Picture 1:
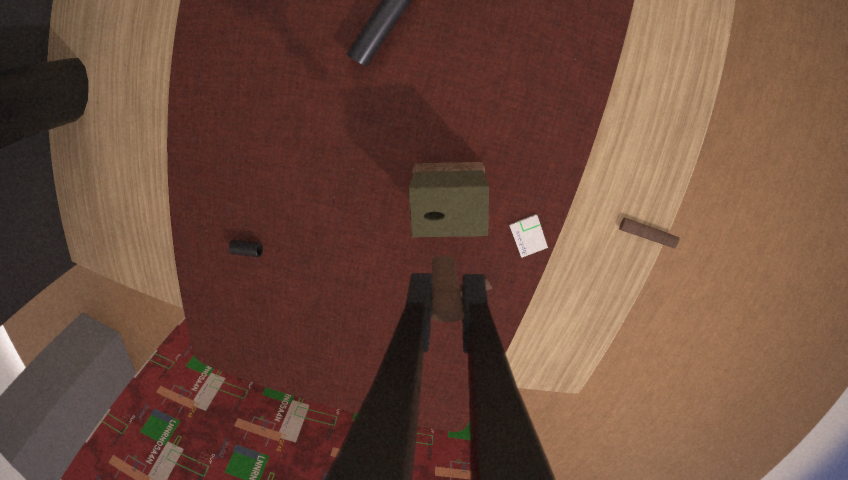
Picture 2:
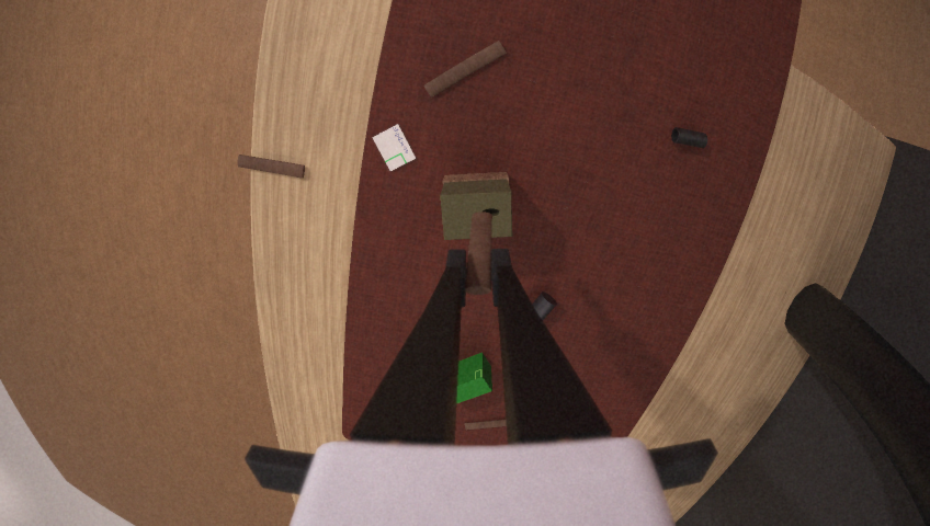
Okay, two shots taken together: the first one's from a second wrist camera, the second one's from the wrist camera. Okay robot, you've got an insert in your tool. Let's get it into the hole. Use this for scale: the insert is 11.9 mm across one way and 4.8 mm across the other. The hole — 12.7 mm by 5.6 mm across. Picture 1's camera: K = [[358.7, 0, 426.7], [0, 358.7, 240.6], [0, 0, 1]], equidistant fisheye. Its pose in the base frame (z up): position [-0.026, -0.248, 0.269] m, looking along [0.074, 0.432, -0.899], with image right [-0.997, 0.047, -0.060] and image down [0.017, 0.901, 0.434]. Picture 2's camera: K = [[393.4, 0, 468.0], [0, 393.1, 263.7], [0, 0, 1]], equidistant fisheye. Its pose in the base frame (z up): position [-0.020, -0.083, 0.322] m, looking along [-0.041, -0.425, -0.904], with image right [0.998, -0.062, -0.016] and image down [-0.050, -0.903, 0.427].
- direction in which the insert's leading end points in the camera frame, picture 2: [0.06, -0.60, 0.80]
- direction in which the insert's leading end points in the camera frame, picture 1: [0.02, -0.25, 0.97]
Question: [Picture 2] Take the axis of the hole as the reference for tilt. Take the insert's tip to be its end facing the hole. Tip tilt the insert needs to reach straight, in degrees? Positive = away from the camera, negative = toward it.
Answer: +11°
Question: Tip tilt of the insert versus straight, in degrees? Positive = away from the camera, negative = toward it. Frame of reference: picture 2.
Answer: -11°
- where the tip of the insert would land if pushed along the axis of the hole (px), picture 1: (444, 231)
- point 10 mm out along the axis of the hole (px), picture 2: (491, 217)
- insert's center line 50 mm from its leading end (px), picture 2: (479, 266)
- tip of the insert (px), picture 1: (443, 259)
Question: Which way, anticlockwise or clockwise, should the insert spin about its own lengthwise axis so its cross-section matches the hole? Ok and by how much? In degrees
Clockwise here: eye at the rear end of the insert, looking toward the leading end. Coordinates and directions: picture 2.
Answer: anticlockwise, 2°
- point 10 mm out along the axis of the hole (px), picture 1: (433, 222)
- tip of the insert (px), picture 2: (482, 215)
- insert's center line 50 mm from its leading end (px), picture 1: (446, 296)
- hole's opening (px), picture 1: (433, 216)
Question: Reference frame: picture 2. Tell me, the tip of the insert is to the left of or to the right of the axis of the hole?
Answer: left
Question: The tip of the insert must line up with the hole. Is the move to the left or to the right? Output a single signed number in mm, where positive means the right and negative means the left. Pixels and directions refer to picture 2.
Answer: 5.7
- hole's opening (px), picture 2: (490, 212)
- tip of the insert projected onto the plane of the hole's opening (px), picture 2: (481, 198)
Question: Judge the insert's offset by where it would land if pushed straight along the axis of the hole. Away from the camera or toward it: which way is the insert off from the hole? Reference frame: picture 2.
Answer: toward
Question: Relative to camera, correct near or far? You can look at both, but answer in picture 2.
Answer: Far
